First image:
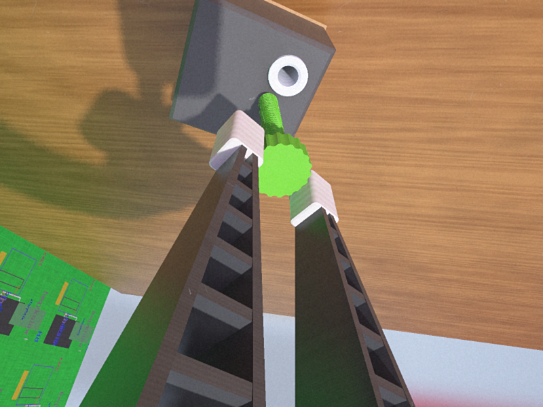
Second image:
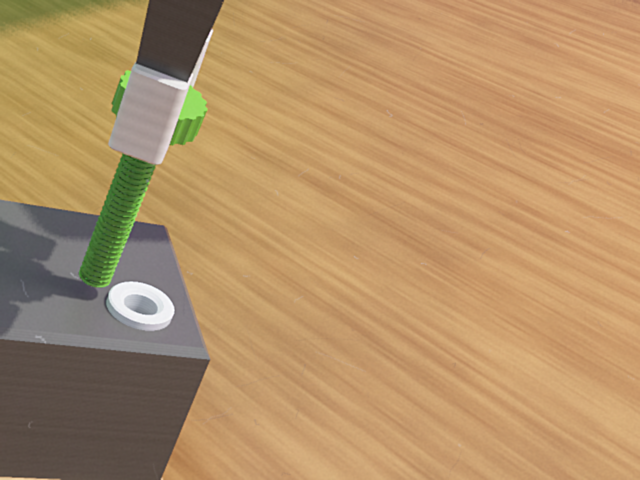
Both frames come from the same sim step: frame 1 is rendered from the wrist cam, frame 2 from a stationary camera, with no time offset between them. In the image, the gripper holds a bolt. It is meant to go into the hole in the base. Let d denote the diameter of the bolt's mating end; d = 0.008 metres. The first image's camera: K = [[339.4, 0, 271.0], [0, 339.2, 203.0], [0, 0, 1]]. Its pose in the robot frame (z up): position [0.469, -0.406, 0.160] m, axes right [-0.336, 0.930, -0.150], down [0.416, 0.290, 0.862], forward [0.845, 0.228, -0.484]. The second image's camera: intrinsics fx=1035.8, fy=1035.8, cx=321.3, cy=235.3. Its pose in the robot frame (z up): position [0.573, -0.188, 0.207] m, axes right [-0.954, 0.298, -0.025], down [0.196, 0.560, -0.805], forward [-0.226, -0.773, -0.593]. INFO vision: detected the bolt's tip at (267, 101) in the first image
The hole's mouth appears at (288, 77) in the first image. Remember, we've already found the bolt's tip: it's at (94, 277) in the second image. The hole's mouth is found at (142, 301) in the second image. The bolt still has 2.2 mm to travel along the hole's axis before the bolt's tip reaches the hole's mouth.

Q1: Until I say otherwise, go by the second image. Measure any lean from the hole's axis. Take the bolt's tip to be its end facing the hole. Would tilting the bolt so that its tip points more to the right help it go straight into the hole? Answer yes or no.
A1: yes
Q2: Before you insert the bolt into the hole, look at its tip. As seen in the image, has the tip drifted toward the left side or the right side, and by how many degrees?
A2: The left side, 2 degrees
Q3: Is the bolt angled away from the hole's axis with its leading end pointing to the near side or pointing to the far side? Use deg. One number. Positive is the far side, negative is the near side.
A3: 4
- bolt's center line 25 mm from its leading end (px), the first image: (272, 129)
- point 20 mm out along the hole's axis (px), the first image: (290, 95)
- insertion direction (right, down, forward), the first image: [0.00, -0.62, 0.78]
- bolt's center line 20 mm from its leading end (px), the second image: (119, 211)
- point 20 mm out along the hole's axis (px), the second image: (166, 232)
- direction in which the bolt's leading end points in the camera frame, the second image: [-0.40, 0.77, 0.51]
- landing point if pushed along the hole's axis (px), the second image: (91, 284)
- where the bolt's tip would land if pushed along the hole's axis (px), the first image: (267, 99)
